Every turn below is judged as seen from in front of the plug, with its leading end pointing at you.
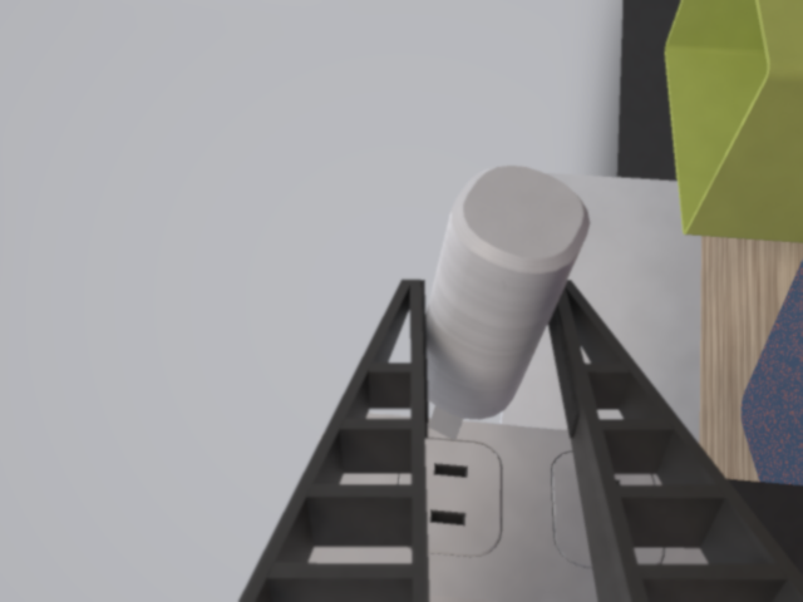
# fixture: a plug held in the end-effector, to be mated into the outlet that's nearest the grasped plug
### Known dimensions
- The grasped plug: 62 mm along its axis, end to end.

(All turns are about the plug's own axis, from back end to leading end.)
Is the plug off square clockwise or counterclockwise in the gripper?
Counterclockwise
